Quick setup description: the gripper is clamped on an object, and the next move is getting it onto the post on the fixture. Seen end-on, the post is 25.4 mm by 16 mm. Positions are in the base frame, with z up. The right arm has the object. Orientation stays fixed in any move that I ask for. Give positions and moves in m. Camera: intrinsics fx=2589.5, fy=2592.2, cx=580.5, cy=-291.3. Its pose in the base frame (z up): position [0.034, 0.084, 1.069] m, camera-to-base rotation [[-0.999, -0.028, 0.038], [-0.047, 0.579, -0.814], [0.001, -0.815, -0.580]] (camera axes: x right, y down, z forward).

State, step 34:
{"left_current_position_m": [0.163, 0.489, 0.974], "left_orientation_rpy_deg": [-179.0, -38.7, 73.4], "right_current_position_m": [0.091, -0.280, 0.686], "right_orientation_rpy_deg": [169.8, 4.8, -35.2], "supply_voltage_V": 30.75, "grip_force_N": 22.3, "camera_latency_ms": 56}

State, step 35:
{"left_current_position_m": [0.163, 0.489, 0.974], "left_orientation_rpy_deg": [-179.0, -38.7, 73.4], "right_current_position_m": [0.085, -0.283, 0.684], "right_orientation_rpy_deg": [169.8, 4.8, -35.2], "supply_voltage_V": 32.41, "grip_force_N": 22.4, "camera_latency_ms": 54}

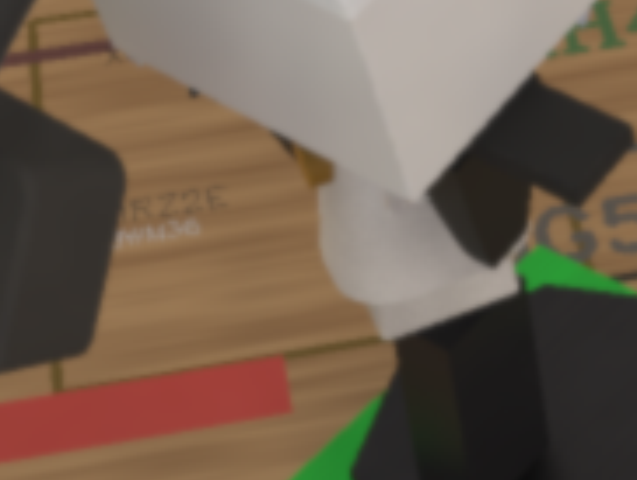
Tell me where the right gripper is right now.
[0.085, -0.283, 0.684]
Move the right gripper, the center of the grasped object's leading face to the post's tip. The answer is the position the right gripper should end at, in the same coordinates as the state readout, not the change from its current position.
[0.081, -0.287, 0.677]
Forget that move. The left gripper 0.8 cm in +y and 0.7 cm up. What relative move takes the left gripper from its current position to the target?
[0.000, 0.008, 0.007]
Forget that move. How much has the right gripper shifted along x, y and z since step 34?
[-0.006, -0.003, -0.002]
